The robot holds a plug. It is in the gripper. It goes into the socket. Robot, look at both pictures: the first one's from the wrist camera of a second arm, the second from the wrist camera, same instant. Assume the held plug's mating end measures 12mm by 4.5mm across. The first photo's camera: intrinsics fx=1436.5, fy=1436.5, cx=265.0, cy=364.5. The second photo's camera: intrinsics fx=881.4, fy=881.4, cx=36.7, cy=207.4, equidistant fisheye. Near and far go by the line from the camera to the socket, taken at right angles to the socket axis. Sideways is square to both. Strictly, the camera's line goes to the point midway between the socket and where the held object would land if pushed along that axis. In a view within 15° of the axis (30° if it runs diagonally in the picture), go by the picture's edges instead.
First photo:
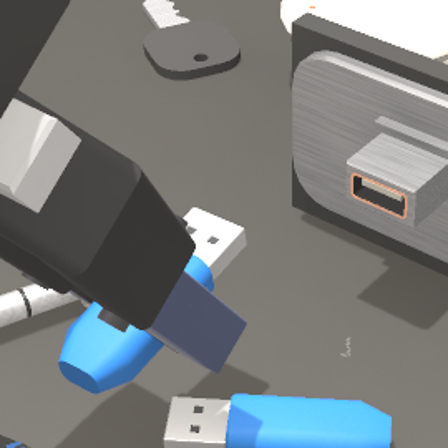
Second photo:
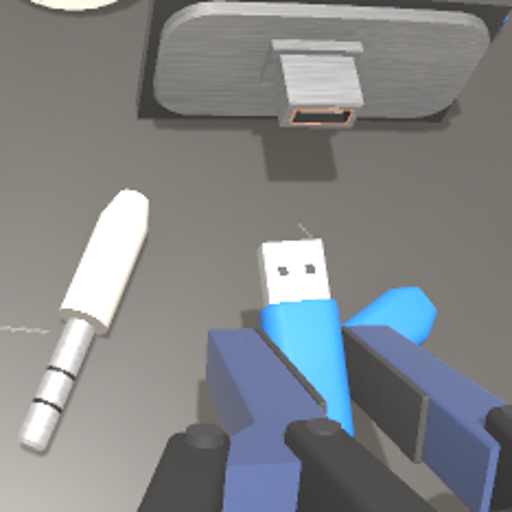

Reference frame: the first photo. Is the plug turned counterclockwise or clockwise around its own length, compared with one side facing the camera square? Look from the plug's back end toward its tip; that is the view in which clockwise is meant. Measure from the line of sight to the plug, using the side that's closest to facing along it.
Counterclockwise

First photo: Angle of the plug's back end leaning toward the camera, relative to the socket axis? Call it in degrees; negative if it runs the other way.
-5

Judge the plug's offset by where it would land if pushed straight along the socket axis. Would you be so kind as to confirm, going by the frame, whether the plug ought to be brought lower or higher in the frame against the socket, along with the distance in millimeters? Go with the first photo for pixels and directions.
Lower, 14.9 mm

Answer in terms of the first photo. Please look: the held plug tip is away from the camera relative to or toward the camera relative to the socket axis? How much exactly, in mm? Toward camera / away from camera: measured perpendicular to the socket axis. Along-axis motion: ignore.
3.5 mm away

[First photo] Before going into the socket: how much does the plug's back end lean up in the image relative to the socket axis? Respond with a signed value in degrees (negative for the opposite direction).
-8

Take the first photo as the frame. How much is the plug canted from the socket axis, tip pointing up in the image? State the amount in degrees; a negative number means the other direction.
8

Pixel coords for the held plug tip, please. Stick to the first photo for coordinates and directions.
[220, 225]

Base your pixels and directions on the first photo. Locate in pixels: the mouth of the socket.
[378, 195]

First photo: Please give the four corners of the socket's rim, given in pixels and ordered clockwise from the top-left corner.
[353, 174], [405, 196], [404, 217], [353, 194]

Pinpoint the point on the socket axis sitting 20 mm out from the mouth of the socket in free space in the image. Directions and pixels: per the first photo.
[320, 244]

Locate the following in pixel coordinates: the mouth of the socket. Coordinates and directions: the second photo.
[321, 116]

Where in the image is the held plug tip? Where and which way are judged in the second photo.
[289, 243]

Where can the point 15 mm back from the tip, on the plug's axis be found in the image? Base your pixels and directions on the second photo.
[299, 321]

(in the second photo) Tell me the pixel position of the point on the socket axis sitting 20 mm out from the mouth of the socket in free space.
[337, 198]

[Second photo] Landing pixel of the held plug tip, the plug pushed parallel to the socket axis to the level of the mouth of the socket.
[267, 98]

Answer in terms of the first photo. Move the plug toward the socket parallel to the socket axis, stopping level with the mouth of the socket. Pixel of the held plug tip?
[324, 145]
